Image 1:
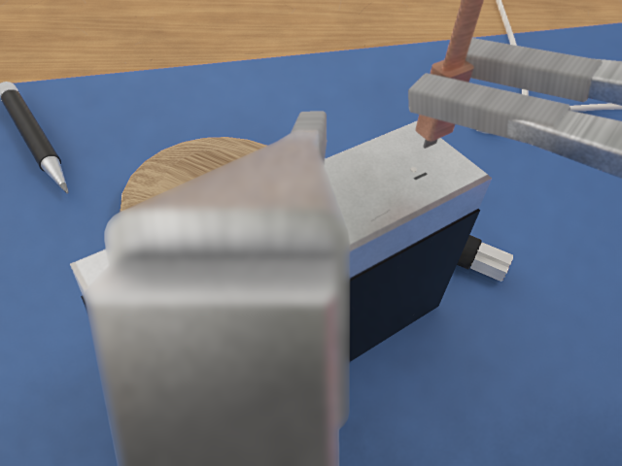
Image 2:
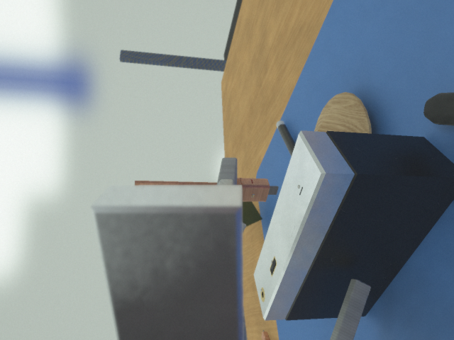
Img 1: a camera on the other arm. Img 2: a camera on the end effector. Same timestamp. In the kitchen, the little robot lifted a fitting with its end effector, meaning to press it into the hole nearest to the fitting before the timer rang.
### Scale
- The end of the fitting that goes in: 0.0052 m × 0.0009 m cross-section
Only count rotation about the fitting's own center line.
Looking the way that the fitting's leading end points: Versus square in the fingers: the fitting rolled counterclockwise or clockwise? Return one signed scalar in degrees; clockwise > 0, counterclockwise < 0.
17
